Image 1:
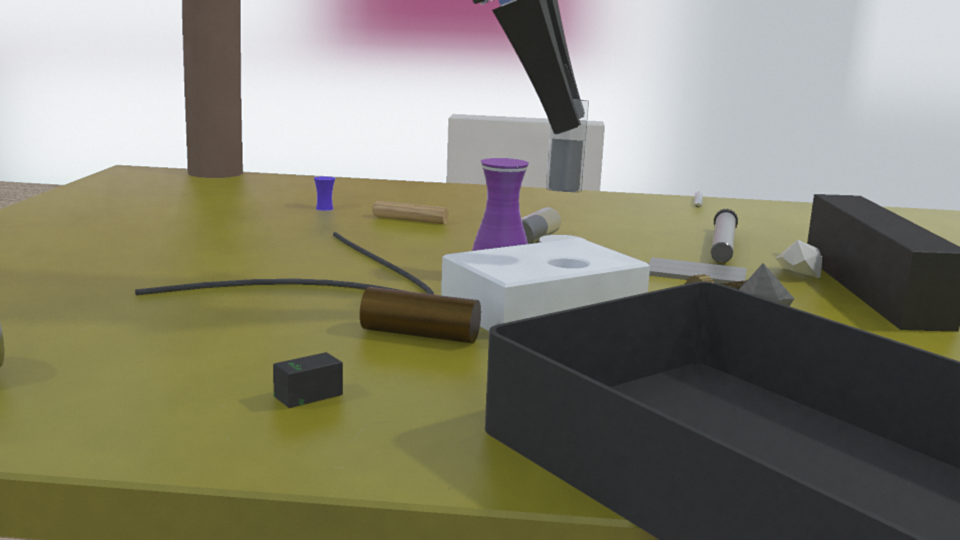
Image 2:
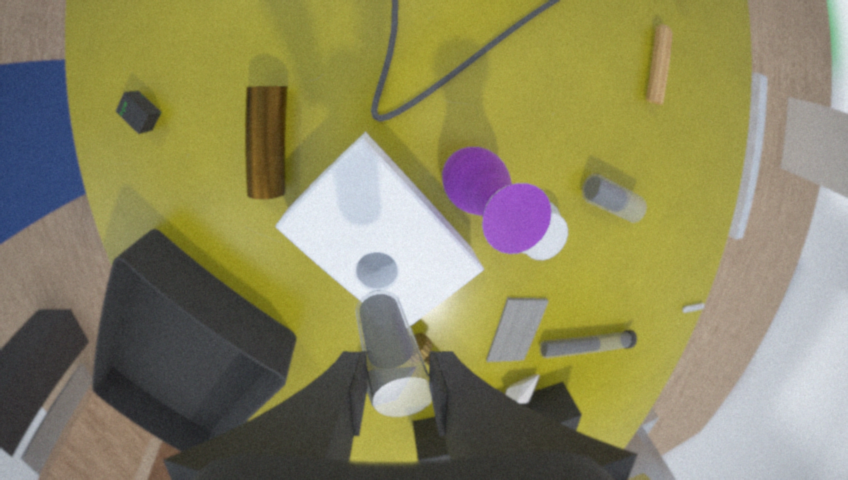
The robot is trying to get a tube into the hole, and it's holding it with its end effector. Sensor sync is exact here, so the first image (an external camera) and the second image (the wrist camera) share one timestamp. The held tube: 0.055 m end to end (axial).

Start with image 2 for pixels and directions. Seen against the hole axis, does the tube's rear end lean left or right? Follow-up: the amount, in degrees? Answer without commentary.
8 degrees right
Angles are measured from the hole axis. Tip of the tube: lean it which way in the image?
Right
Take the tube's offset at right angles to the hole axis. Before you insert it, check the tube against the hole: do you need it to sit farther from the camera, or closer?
Farther
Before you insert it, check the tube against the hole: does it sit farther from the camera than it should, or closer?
Closer
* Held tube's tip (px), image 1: (563, 190)
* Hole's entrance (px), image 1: (568, 262)
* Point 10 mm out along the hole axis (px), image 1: (569, 246)
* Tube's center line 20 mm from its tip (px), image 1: (566, 157)
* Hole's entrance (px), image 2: (376, 271)
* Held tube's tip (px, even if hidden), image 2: (378, 308)
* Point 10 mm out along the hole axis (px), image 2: (376, 280)
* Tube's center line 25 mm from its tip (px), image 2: (388, 343)
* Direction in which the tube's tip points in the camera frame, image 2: [-0.27, -0.41, 0.87]
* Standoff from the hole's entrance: 44.5 mm
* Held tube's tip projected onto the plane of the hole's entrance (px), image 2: (377, 263)
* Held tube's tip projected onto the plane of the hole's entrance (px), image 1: (559, 261)
